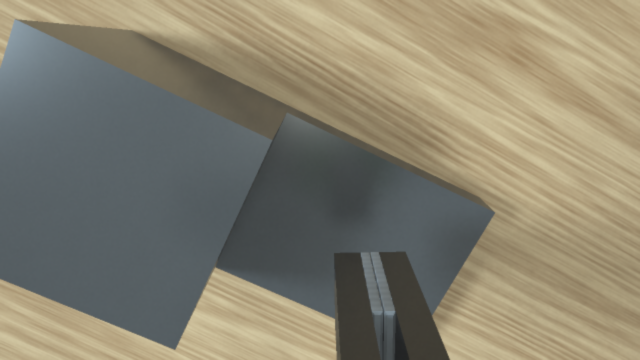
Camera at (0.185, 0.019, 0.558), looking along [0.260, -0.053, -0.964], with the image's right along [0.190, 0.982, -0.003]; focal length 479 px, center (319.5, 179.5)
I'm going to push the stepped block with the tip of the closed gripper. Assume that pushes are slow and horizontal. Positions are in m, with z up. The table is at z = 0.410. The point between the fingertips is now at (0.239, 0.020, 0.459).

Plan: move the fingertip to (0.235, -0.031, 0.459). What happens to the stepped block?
It slides, and turns clockwise by about 20° (seen from above).

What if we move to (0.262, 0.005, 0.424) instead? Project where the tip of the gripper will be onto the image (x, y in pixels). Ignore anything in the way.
(322, 306)
